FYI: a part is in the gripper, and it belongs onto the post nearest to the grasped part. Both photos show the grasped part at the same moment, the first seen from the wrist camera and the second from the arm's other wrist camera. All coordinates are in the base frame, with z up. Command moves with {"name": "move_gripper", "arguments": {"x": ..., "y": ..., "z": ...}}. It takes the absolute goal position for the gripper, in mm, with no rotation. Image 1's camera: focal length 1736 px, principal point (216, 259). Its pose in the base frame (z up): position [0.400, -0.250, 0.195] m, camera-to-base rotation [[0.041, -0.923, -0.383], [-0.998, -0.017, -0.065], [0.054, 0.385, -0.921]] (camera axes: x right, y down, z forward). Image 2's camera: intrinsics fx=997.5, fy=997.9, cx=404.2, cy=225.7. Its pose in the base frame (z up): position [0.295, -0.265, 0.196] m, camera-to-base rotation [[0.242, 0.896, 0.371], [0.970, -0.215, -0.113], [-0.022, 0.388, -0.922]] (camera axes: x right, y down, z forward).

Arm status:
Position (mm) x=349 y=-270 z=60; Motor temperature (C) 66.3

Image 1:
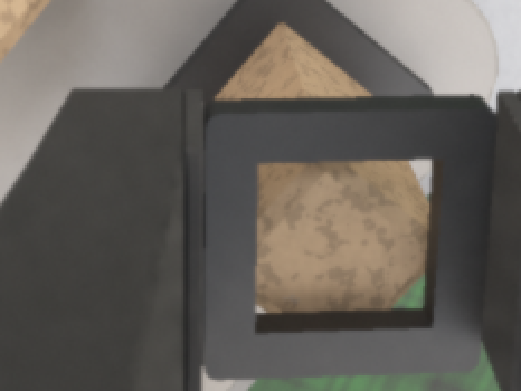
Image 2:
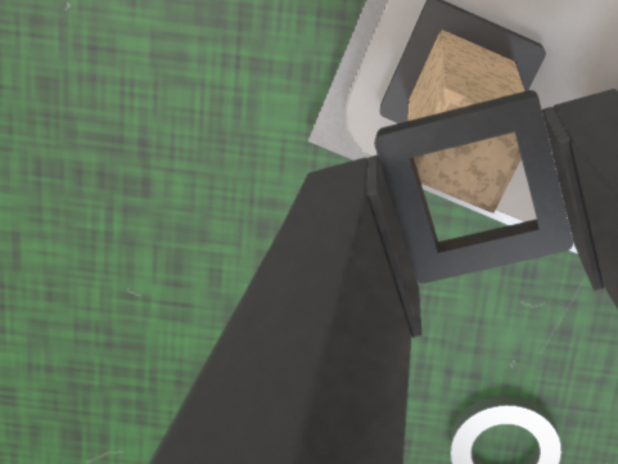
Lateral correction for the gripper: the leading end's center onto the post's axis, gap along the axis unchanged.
{"name": "move_gripper", "arguments": {"x": 345, "y": -270, "z": 60}}

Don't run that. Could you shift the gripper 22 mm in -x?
{"name": "move_gripper", "arguments": {"x": 327, "y": -270, "z": 60}}
